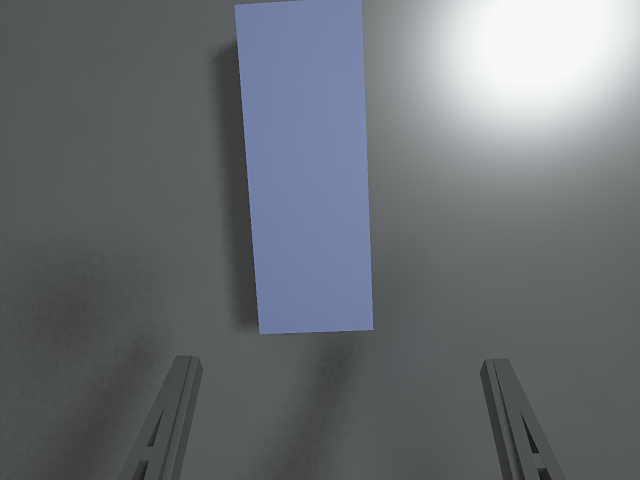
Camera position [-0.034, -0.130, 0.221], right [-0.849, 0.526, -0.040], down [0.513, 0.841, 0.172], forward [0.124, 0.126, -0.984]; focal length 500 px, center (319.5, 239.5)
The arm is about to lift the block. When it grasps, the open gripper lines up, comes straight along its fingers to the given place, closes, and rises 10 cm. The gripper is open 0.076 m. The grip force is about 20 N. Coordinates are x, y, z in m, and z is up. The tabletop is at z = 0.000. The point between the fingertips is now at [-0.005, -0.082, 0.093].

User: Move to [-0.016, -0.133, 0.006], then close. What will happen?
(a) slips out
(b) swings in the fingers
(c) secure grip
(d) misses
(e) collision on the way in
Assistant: c

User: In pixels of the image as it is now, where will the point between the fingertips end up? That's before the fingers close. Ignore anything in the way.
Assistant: [299, 170]

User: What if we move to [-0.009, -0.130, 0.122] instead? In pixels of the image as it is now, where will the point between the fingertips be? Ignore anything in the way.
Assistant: [234, 224]

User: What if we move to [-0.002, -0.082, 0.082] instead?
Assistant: [333, 354]
